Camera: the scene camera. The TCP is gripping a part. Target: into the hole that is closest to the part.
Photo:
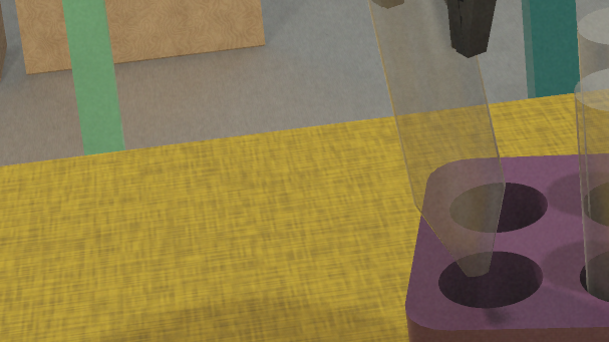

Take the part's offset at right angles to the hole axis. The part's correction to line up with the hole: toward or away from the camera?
Away
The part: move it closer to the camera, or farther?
Farther
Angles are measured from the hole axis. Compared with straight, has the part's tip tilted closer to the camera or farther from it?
Closer to the camera.
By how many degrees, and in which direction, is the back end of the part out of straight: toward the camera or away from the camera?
15°, away from the camera
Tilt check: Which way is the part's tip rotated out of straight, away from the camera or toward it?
The tip is rotated 15° toward the camera.
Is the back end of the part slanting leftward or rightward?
It slants leftward.
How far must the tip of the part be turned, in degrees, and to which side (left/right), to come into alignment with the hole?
7 degrees, left
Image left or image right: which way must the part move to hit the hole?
Image right
